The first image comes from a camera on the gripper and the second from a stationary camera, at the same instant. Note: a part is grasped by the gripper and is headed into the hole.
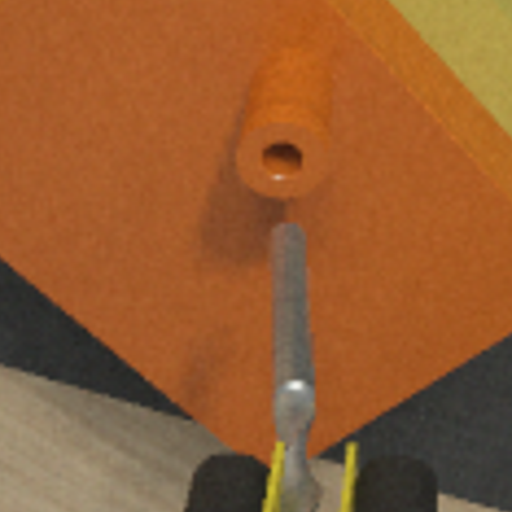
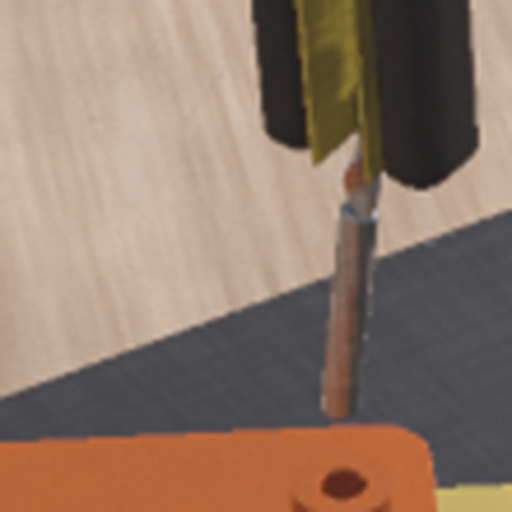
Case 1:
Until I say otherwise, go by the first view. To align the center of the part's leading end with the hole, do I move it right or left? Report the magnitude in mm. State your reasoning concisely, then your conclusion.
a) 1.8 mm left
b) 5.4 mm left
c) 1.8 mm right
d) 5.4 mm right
Leading end at (287, 235), hole at (282, 160)
Gap along the axis ≈ 12.9 mm
Pushed straight in, it lands at (294, 174)
Its miss has a component of 13.9 px right
Scale that way ≈ 7.73 px/mm
Offset = 13.9 / 7.73 = 1.8 mm
So: a
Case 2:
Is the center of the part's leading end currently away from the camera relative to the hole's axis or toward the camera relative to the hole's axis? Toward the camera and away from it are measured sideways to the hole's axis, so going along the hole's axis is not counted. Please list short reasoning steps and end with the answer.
The first view: leading end at (287, 235), hole at (282, 160)
The second view: leading end at (340, 409), hole at (341, 483)
Let g be the gap along the axis, d the offset away from the first view's camera, and s the offset to the right in the first view
s ≈ 1.8 mm
In the first view it looks 8.8 mm out along the axis: 0.56 g + 0.83 d - 0.01 s = 8.8
In the second view it looks 8.3 mm out along the axis: 0.78 g - 0.46 d - 0.43 s = 8.3
Solving: g = 12.8 mm, d = 2.0 mm
So: away
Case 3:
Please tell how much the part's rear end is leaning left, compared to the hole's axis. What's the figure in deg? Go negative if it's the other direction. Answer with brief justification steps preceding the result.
Leading end at (287, 235)
30 mm back along its center line: (295, 411)
If it were straight, that would be at (265, 416)
The difference has a component of 28.4 px right
At about 9.94 px/mm, that's 28.4 / 9.94 = 2.9 mm
Its rear end leans asin(2.9 / 30) = 6° that way, so its leading end points left
So: -6
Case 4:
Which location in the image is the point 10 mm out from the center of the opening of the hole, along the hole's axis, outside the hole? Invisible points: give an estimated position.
(276, 206)
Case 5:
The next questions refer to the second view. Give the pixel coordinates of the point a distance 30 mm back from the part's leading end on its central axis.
(360, 196)
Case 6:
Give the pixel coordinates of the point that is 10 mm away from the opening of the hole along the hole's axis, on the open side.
(340, 415)
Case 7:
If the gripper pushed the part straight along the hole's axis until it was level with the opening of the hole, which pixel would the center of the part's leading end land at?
(341, 498)
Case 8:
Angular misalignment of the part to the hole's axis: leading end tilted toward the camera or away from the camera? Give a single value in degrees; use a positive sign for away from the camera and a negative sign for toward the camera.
3
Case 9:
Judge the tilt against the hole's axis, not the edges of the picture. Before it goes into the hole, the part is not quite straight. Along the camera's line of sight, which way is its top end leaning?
Toward the camera
